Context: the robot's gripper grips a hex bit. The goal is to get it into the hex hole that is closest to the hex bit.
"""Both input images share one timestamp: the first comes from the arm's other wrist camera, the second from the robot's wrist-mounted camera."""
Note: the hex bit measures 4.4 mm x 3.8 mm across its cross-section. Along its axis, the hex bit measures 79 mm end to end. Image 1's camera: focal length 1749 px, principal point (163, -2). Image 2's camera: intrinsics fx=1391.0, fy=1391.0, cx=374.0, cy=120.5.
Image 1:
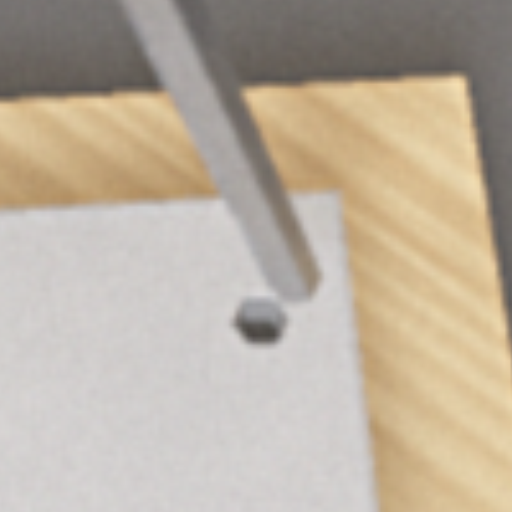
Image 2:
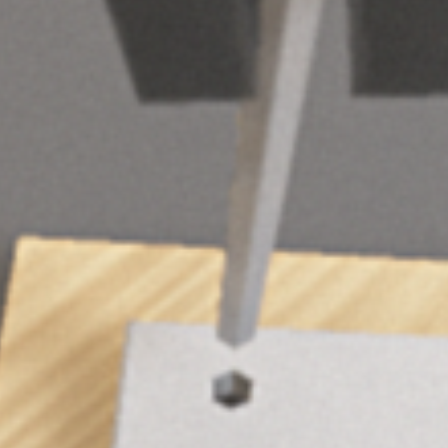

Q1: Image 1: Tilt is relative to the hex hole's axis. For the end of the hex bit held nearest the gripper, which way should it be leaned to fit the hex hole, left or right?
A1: right

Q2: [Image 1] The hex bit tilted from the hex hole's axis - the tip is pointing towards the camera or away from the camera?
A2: away

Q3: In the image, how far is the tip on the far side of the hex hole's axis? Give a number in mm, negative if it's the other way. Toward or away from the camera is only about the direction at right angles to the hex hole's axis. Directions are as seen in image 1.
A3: 0.5

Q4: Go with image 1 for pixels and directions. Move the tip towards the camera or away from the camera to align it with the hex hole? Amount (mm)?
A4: 0.5 mm towards
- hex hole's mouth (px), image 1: (261, 320)
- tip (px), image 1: (295, 281)
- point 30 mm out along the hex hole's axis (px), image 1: (281, 155)
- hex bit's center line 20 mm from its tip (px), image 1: (247, 180)
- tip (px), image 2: (235, 329)
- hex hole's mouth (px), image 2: (231, 388)
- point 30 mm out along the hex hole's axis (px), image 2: (243, 220)
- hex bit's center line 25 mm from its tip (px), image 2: (249, 238)
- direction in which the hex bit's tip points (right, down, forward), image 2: [-0.13, 0.43, 0.89]
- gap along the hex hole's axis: 7.9 mm
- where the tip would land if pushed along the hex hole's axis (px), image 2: (232, 368)
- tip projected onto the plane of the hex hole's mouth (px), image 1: (289, 318)

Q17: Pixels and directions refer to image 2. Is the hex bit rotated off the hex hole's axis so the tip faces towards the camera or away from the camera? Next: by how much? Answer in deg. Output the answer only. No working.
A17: 13° away
